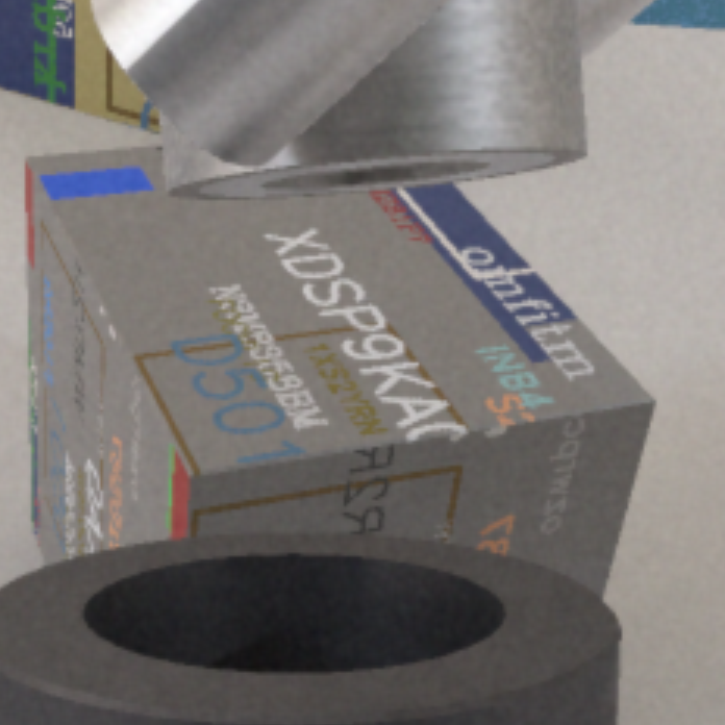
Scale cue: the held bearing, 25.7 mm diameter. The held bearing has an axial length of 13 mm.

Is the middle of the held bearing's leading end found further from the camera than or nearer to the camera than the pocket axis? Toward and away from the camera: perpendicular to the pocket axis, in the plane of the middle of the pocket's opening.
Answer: further

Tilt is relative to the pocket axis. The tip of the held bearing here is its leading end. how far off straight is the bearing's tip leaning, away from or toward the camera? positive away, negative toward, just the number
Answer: -5°

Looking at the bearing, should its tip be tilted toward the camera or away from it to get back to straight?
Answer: away

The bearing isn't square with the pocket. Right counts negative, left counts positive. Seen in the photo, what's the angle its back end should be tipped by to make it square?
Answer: -5°

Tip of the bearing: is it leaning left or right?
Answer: Right.
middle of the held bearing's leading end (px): (375, 176)
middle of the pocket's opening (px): (294, 605)
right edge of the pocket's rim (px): (504, 607)
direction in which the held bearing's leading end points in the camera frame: [0.09, 0.99, 0.10]
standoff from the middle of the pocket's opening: 26 mm
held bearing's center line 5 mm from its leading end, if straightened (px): (375, 92)
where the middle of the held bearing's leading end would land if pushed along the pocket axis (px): (371, 593)
